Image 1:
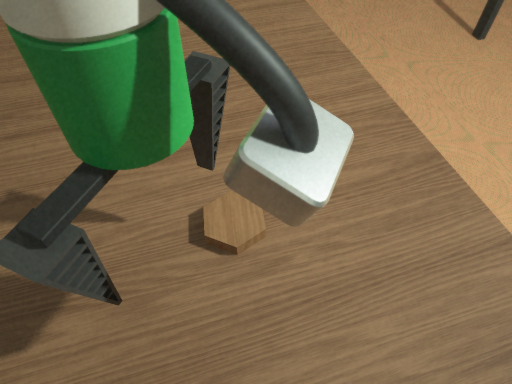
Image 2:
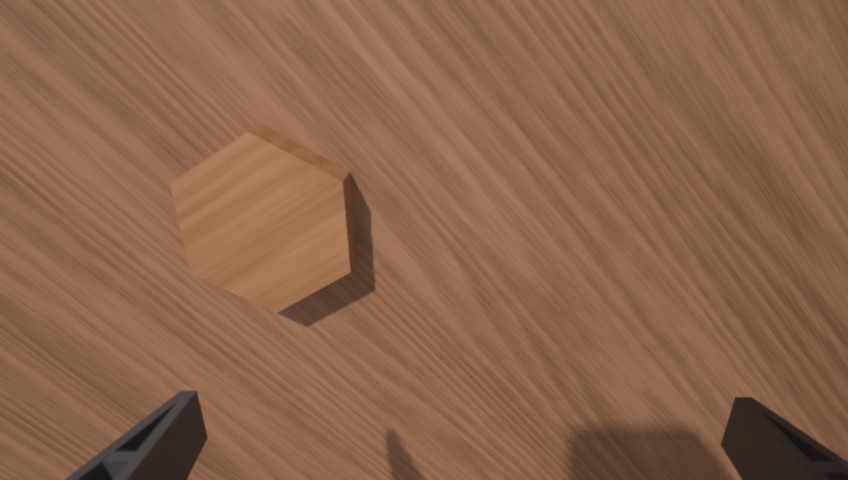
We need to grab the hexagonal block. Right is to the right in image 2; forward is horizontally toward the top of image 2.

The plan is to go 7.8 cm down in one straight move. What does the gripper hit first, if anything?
The hexagonal block
